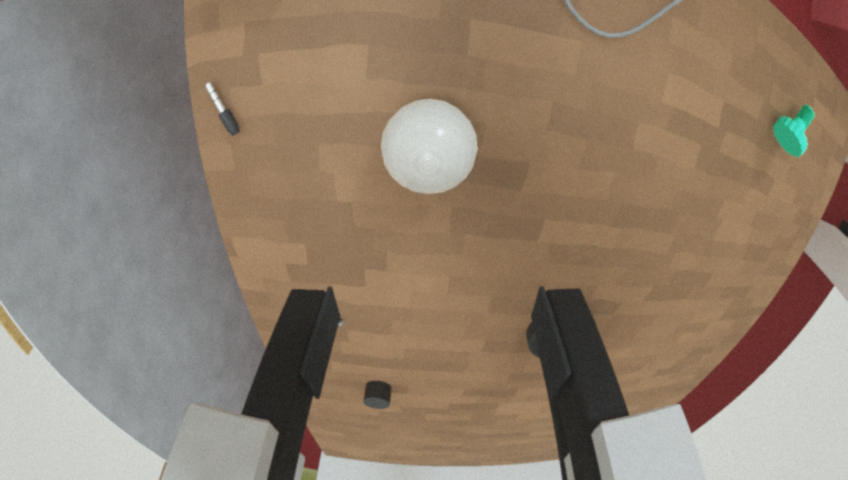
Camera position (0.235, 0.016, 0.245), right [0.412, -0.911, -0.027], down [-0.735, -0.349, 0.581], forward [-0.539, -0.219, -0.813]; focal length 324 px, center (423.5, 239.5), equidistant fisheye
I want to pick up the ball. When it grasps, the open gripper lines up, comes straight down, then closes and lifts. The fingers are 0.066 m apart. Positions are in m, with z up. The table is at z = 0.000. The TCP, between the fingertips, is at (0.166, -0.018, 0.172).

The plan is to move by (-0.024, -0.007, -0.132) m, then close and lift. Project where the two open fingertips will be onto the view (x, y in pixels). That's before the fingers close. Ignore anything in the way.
(382, 189) and (476, 188)

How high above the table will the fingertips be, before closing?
0.041 m

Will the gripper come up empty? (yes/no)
yes
